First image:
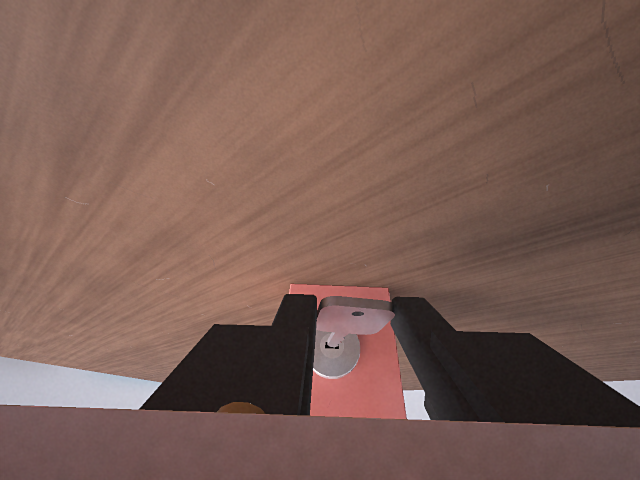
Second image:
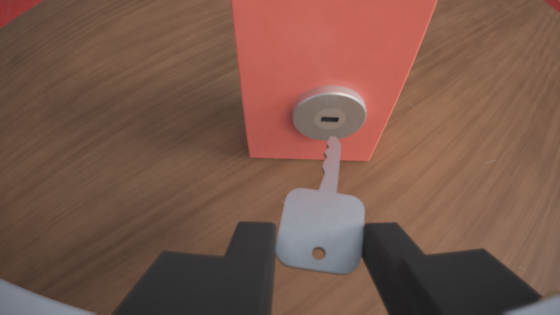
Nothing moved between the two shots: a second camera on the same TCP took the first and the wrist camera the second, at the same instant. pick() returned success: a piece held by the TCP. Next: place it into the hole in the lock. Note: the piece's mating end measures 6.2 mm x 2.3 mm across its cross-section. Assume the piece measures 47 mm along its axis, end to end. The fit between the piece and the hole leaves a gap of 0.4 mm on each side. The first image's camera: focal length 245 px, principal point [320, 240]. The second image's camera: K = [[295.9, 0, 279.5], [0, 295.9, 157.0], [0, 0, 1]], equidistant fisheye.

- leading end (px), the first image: [332, 344]
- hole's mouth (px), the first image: [332, 345]
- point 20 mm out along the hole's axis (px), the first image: [333, 332]
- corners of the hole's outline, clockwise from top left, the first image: [325, 342], [338, 342], [338, 348], [325, 348]
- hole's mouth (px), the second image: [329, 119]
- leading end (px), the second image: [332, 138]
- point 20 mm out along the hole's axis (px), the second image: [333, 164]
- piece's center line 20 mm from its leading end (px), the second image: [327, 188]
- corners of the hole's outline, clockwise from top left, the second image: [321, 116], [339, 117], [337, 122], [320, 121]
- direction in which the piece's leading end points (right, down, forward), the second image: [0.19, -0.84, 0.52]
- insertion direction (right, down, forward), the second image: [0.03, -0.85, 0.53]
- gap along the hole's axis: 10.7 mm
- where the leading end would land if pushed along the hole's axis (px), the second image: [330, 115]
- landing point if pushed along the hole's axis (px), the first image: [332, 350]
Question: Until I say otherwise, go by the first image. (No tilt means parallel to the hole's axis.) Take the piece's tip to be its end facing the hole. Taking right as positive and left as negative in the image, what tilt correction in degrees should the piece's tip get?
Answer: 9°
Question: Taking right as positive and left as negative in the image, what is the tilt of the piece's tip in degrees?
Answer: -9°
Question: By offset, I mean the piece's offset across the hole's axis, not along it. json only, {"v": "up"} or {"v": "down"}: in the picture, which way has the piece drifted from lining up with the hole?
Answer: {"v": "down"}
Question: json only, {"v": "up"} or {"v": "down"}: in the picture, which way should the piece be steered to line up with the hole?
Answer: {"v": "up"}
